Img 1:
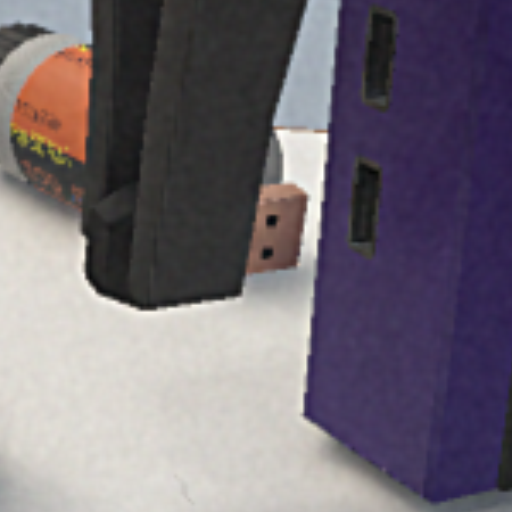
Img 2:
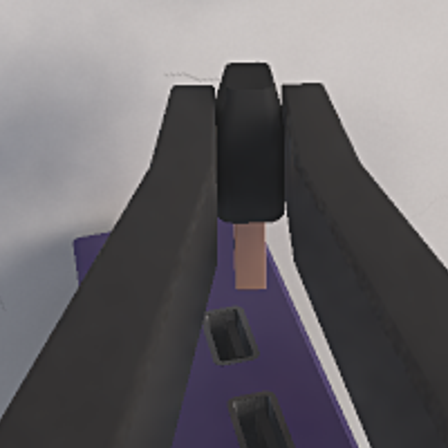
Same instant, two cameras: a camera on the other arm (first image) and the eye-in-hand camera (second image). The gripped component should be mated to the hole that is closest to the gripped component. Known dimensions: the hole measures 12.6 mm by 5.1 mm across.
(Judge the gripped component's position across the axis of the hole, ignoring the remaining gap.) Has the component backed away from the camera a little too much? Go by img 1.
Yes

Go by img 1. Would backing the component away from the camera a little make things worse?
Yes

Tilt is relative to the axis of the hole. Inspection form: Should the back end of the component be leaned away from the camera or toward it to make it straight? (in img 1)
The back end should be leaned 5° toward the camera.

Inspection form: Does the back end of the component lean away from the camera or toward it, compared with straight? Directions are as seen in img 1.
The back end leans 5° away from the camera.

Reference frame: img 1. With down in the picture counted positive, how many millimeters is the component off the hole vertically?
1 mm

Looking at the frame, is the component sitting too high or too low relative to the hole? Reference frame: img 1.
Too low

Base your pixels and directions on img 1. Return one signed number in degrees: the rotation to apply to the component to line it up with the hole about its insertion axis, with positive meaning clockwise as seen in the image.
-10

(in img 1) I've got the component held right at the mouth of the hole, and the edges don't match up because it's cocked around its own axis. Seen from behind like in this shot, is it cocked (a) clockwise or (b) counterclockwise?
a
